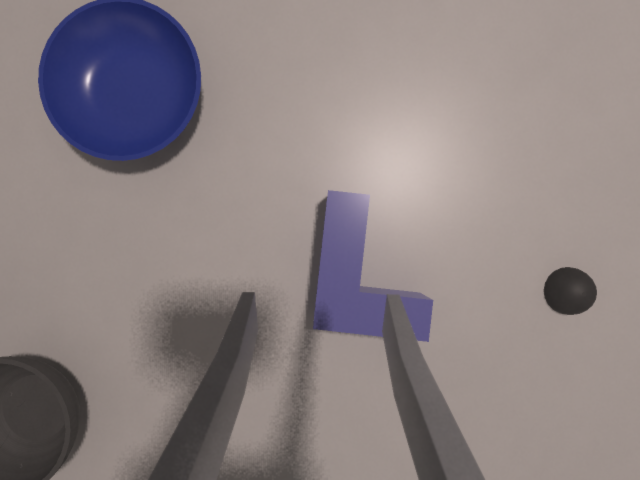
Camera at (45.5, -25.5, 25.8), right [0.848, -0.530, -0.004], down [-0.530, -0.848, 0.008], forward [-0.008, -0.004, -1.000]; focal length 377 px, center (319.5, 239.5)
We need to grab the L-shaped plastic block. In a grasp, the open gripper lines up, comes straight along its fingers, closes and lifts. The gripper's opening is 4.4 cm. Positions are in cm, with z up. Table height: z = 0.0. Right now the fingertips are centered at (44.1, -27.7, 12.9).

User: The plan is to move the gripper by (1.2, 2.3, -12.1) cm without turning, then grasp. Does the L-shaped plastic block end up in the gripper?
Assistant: No.

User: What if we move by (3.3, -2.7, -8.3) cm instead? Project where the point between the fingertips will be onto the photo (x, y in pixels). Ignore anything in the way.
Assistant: (396, 293)

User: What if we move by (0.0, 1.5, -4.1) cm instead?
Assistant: (303, 267)

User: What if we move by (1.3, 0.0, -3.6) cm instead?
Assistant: (346, 280)

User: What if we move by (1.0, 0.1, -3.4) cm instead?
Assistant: (339, 282)
